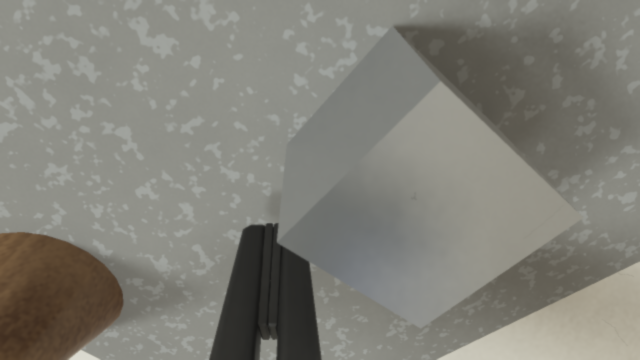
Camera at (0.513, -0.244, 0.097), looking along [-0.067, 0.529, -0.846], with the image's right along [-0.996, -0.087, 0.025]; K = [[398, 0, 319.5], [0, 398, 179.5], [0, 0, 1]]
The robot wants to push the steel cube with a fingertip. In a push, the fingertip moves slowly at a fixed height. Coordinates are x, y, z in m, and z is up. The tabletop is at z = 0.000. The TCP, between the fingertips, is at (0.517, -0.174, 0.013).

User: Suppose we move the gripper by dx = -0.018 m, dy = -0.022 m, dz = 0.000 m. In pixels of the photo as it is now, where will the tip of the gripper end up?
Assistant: (350, 166)

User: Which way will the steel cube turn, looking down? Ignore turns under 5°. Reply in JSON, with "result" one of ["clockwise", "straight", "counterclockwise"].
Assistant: {"result": "clockwise"}
